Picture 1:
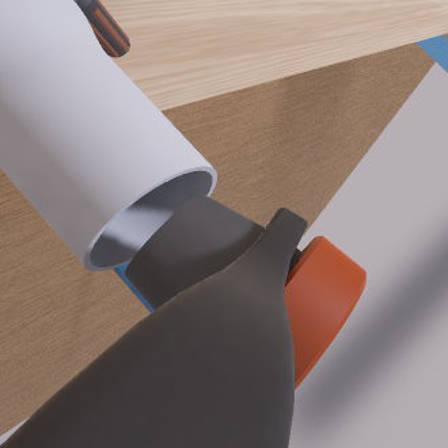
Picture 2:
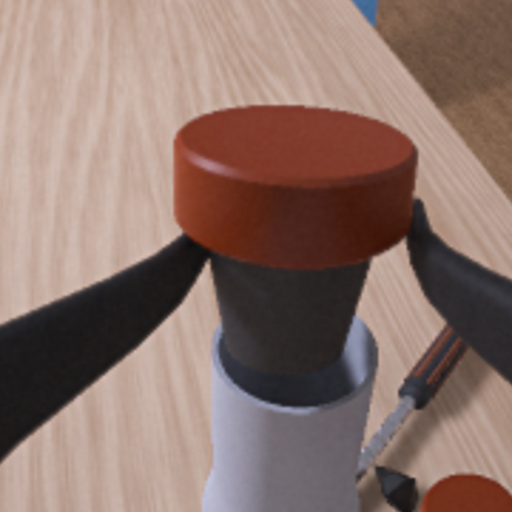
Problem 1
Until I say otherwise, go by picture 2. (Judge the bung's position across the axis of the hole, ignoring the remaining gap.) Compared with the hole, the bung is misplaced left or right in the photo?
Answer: Left
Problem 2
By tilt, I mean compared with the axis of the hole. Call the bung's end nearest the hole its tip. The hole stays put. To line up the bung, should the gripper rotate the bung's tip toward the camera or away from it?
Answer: Rotate the tip 13° away from the camera.
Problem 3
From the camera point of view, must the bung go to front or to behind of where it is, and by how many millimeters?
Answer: To behind, 3.6 mm
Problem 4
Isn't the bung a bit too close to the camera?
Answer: Yes
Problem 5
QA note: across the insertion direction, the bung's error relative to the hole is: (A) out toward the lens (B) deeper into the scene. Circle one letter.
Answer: A
